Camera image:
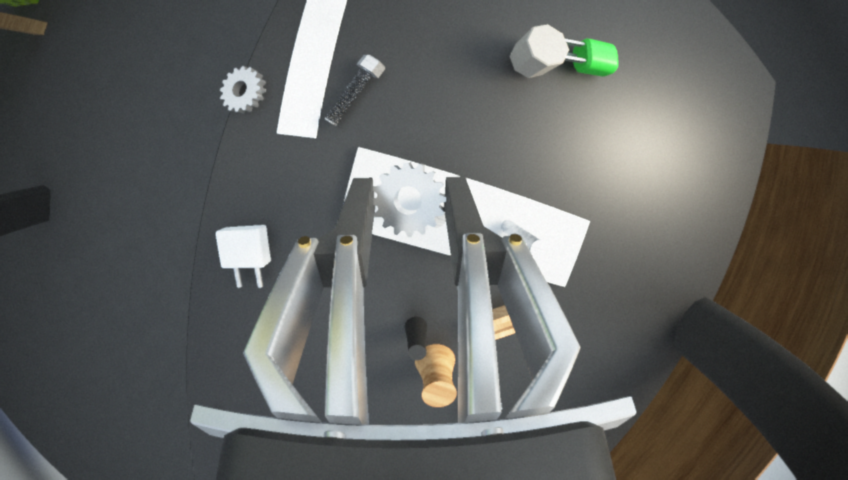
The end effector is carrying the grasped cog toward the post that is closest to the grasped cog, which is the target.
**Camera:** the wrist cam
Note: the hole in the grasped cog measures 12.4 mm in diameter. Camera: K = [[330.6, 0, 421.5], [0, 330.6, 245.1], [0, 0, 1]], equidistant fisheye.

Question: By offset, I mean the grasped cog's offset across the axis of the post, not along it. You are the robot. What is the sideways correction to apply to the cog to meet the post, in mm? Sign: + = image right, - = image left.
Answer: +12.5 mm
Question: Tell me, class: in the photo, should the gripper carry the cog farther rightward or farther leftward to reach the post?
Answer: It should carry it farther rightward.
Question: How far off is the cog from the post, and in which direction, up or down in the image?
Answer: 10.8 mm up
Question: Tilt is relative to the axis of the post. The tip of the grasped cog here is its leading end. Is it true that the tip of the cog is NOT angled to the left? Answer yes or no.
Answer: yes
